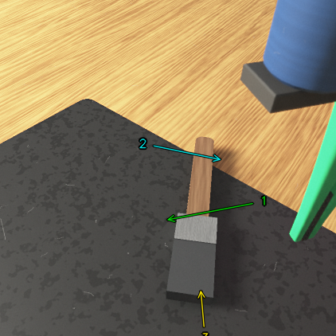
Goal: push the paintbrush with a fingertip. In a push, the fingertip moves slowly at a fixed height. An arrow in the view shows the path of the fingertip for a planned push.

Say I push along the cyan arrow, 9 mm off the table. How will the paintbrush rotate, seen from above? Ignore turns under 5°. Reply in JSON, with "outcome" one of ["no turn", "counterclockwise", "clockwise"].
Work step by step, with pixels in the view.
The push goes from (153, 145) to (219, 159).
In the view, it goes mostly right.
The center of mass is at (197, 215).
The push's line passes above the center of mass.
Pushing right, above the center of mass, turns it clockwise.
Answer: {"outcome": "clockwise"}
